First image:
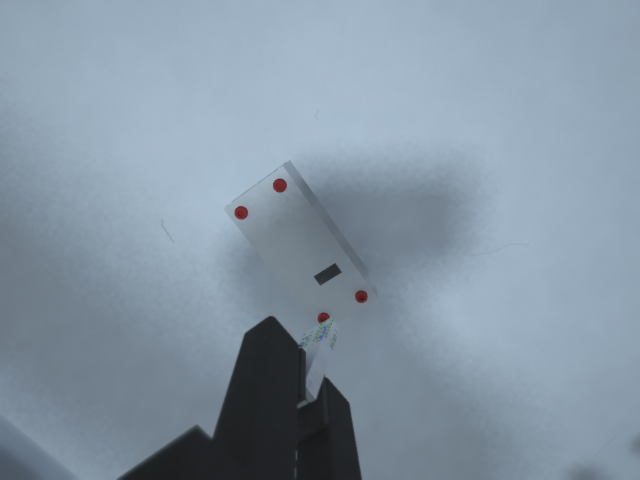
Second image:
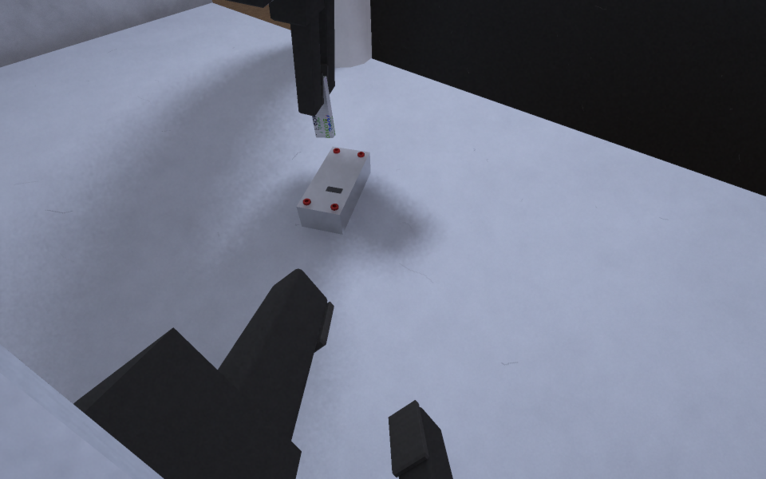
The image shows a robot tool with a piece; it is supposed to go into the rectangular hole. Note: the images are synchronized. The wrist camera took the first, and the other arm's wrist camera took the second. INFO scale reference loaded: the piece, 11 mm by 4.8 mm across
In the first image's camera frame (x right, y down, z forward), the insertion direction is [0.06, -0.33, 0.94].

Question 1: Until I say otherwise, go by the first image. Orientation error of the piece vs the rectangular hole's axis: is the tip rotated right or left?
right
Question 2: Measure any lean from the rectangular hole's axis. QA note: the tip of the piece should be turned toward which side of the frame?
Left
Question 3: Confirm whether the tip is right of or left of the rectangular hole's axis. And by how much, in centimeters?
0.0 cm
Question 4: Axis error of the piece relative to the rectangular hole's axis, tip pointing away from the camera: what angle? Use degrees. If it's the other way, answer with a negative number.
3
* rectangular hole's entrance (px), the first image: (327, 274)
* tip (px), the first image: (322, 330)
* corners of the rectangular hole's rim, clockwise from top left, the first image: (313, 276), (335, 262), (342, 272), (320, 285)
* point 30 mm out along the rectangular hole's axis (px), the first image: (324, 309)
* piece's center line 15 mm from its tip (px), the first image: (311, 356)
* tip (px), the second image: (325, 136)
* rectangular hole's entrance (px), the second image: (334, 189)
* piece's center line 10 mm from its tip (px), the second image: (323, 120)
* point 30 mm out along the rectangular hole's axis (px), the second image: (328, 154)
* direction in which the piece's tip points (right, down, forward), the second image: [0.06, 0.77, 0.64]
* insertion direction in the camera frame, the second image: [0.01, 0.65, 0.76]
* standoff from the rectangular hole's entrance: 4.4 cm
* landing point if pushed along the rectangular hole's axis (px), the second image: (334, 189)
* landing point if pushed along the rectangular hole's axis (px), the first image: (327, 274)
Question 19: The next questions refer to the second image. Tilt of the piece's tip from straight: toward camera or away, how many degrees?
Toward, 10°
